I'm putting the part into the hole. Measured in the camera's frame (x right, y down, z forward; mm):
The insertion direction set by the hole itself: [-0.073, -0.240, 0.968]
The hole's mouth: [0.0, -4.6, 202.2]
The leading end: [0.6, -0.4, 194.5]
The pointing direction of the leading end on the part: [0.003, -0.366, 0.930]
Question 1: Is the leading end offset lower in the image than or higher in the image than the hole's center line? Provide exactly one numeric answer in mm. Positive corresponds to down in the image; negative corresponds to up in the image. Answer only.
2.2
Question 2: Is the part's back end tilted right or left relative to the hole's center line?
left
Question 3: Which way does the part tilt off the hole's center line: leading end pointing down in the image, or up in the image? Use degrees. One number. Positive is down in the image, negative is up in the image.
-8
